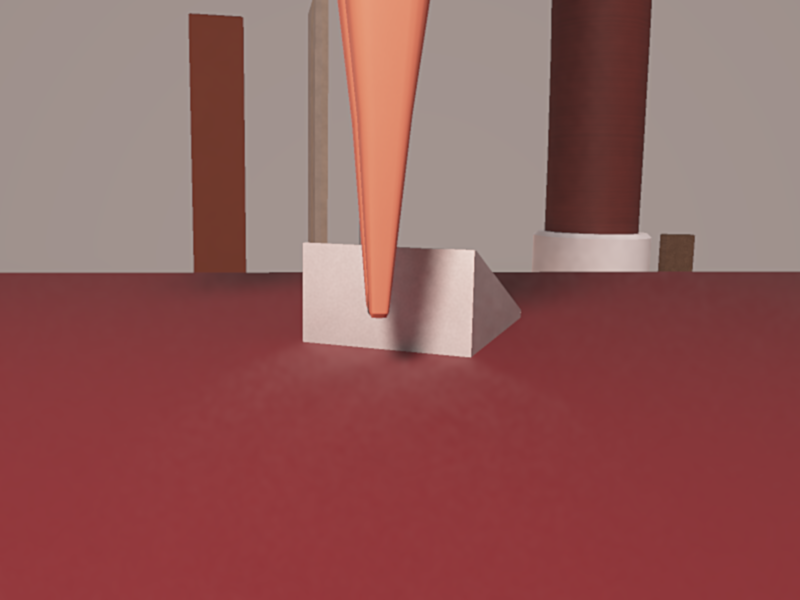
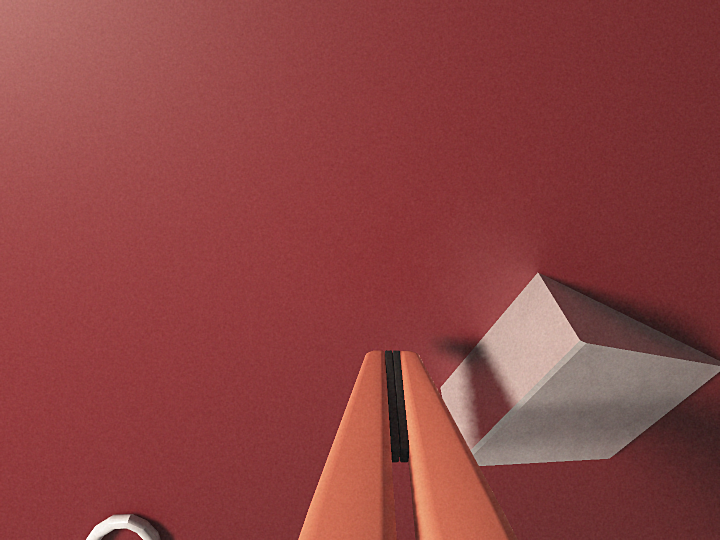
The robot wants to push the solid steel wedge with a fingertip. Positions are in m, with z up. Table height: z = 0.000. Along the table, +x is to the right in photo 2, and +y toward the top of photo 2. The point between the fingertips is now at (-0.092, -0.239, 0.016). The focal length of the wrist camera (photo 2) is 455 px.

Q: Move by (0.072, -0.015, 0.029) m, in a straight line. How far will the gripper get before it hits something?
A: About 0.025 m
